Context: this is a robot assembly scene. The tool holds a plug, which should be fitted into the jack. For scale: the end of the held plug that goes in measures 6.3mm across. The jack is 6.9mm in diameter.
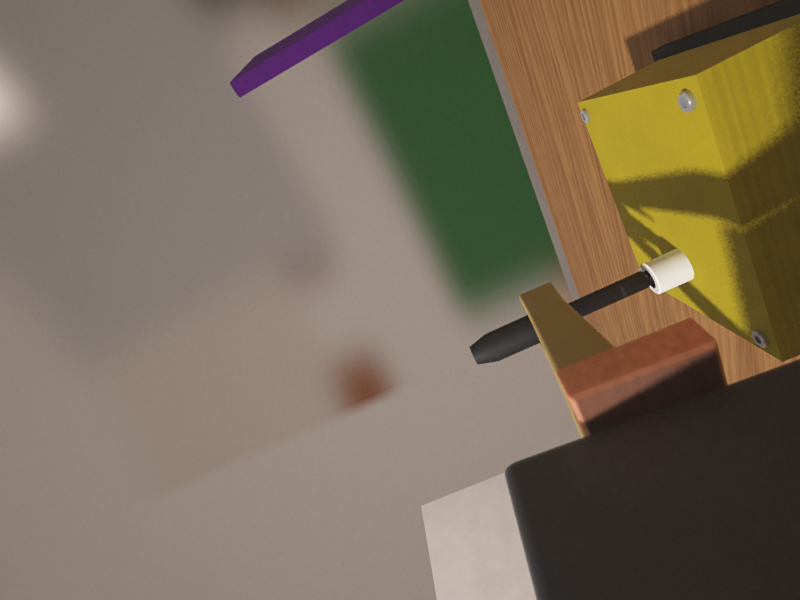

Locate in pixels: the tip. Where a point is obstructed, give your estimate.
[646, 278]

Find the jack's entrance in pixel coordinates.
[649, 279]

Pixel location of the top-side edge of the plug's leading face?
[643, 272]

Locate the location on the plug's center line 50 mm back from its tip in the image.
[510, 339]

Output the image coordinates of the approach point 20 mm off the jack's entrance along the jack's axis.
[594, 304]

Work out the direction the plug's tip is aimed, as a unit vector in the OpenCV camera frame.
[0.89, -0.43, -0.16]

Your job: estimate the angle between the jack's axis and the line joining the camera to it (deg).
74°

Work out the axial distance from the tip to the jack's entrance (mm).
1.0 mm

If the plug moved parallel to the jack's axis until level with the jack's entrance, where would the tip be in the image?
[649, 276]

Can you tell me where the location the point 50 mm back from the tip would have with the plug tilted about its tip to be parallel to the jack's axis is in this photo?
[510, 338]

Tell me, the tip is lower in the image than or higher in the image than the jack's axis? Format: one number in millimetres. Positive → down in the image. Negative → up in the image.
-0.8

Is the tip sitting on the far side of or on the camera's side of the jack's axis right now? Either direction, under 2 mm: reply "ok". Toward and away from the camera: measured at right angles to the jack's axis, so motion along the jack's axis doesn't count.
ok
